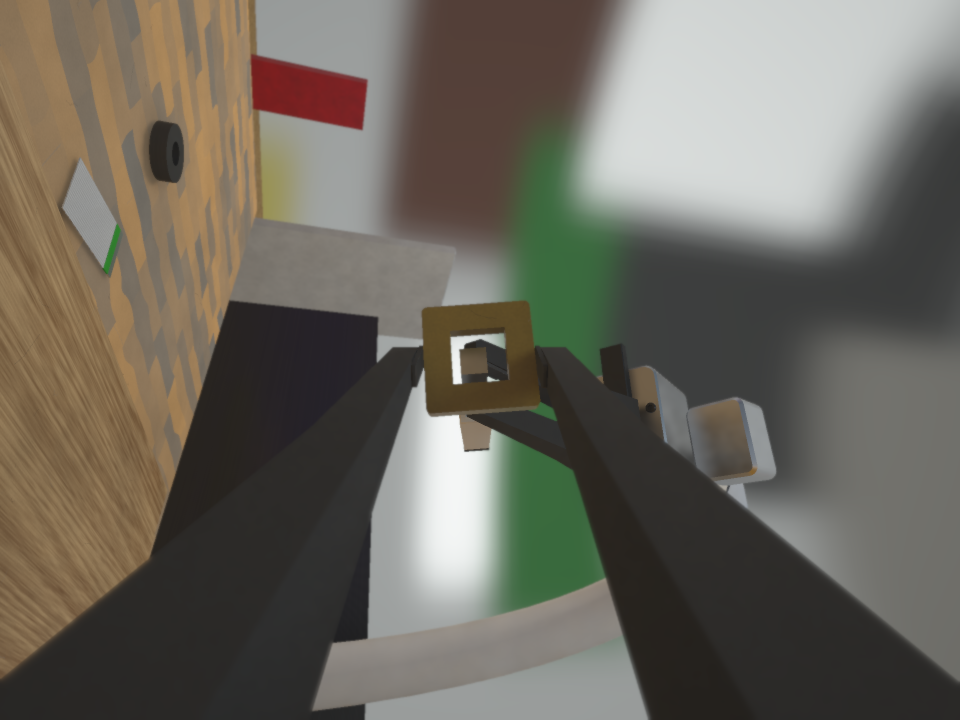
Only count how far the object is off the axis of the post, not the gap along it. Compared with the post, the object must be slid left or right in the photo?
Left
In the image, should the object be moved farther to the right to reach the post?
No
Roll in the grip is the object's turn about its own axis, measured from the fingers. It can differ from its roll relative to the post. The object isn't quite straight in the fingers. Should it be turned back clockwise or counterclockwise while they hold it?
It should be turned back clockwise, 4 degrees.
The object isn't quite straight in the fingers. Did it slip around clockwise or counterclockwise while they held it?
It slipped around counterclockwise, 4 degrees.
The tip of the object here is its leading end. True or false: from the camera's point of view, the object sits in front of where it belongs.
True
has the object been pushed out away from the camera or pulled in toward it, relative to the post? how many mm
pulled in toward the camera, 2 mm
